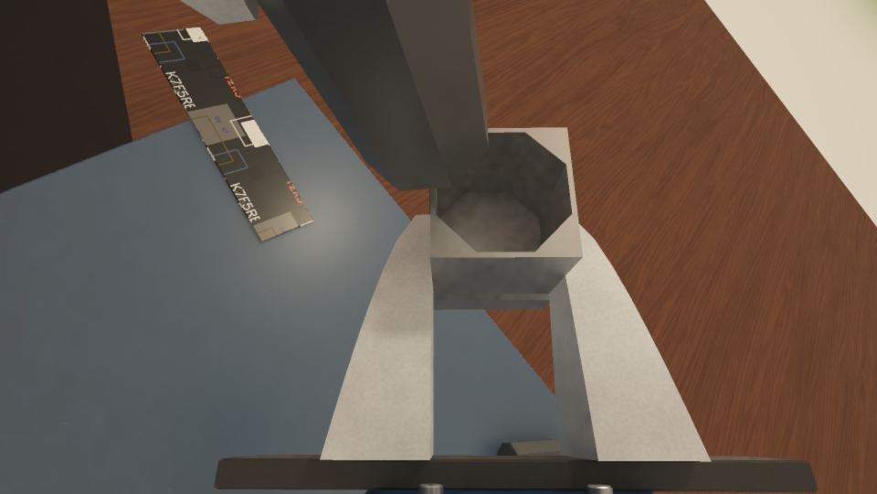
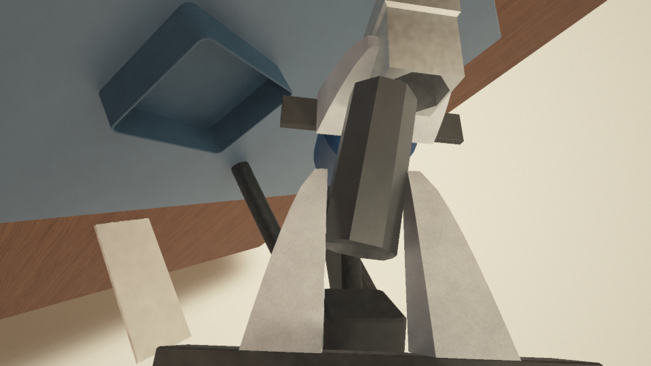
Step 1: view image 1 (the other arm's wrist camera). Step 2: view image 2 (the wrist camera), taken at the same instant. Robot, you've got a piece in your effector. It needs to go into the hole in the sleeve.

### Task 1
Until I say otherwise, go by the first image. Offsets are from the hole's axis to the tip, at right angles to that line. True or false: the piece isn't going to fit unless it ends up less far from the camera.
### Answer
True
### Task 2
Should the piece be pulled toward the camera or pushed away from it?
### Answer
pulled
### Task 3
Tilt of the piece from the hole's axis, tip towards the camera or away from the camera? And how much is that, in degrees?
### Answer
away, 2°
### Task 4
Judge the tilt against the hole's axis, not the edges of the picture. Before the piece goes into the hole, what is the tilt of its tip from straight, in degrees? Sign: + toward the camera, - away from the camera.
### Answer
-2°
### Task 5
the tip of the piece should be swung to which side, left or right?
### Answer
left
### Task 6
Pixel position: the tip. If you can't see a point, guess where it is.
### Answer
(427, 136)
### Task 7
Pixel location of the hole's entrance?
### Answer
(502, 189)
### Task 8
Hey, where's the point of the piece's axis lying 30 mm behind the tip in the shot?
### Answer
(387, 34)
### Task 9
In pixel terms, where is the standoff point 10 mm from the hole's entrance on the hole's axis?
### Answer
(507, 167)
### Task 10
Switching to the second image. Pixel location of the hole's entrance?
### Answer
(412, 94)
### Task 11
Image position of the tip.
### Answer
(382, 96)
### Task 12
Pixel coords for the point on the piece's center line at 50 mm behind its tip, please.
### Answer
(364, 202)
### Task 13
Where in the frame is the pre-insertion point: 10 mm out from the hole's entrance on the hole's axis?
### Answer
(413, 112)
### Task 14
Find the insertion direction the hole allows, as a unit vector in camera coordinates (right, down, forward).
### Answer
[0.03, -0.94, 0.33]
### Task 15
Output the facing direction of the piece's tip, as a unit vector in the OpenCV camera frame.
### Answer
[0.21, -0.92, 0.33]
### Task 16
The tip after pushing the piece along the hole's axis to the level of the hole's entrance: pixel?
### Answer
(382, 79)
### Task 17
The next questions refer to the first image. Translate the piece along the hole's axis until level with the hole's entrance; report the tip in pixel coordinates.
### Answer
(428, 158)
